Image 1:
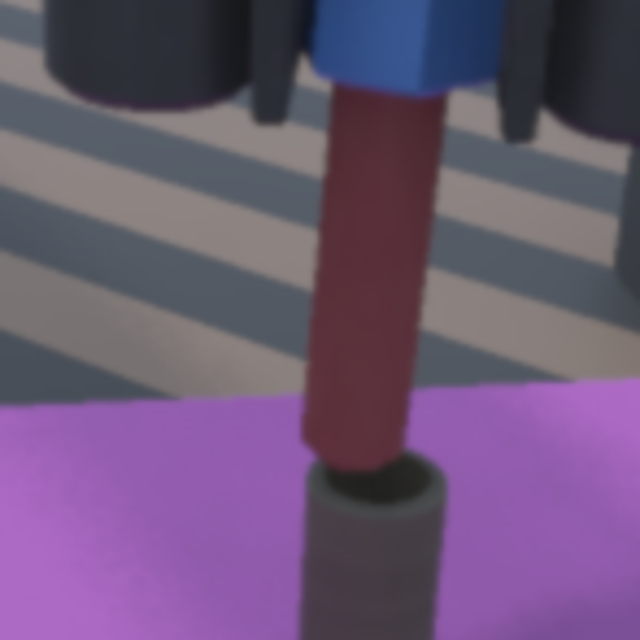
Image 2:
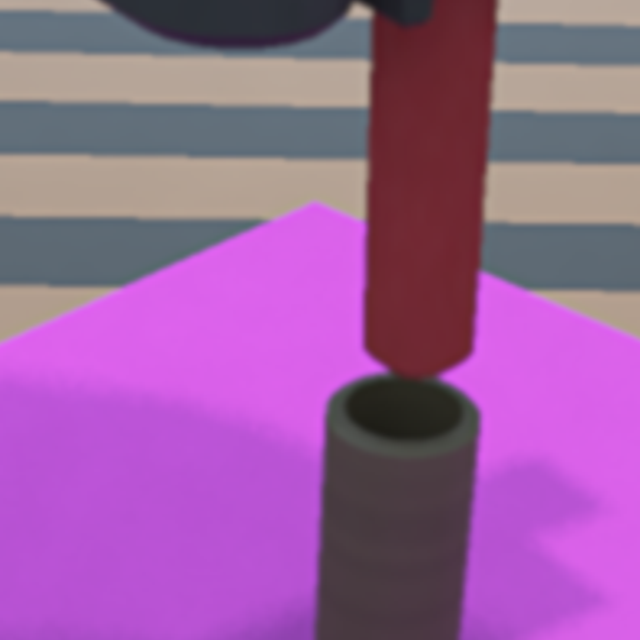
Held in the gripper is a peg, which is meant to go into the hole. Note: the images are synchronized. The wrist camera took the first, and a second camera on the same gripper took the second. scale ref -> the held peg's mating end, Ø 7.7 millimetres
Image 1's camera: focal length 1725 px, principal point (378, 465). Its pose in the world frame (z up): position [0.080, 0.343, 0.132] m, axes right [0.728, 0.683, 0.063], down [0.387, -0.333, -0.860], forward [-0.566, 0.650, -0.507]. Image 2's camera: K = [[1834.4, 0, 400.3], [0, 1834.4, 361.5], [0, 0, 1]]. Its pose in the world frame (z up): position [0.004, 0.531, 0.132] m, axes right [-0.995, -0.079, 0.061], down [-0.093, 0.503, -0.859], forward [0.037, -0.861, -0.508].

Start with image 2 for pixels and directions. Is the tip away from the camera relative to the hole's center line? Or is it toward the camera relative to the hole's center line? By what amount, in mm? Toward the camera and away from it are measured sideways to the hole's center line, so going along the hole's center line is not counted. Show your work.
Image 2: tip at (417, 357), hole at (403, 408)
Image 1: tip at (351, 452), hole at (377, 475)
Let g be the gap along the axis, d the offset away from image 2's camera, and s the offset to the right in image 2
s ≈ 0.7 mm
In image 2 it looks 3.5 mm out along the axis: 0.85 g + 0.53 d = 3.5
In image 1 it looks 1.6 mm out along the axis: 0.86 g - 0.4 d + 0.32 s = 1.6
Solving: g = 2.7 mm, d = 2.3 mm
Final answer: 2.3 mm away
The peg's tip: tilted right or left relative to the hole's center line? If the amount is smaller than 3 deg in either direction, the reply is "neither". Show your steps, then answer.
Tip at (417, 357)
20 mm back along its center line: (431, 85)
If it were straight, that would be at (438, 81)
The difference has a component of 7.4 px left
At about 16.06 px/mm, that's 7.4 / 16.06 = 0.5 mm
Its upper end leans asin(0.5 / 20) = 1° that way, so its tip points right
Final answer: neither
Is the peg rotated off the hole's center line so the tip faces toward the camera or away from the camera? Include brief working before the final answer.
If it were straight, the peg would be seen about 60° from end-on
It's seen about 58° from end-on
Its upper end leans 60 - 58 = 2° toward the camera, so its tip points away from the camera
Final answer: away
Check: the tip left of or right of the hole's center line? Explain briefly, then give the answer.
Tip at (417, 357), hole at (403, 408)
Gap along the axis ≈ 2.7 mm
Pushed straight in, it lands at (415, 390)
Its miss has a component of 10.0 px right
Scale that way ≈ 14.67 px/mm
Offset = 10.0 / 14.67 = 0.7 mm
Final answer: right
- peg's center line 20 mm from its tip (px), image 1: (379, 193)
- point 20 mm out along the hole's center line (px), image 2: (423, 135)
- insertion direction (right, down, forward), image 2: [-0.06, 0.86, 0.51]
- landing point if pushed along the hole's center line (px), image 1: (349, 483)
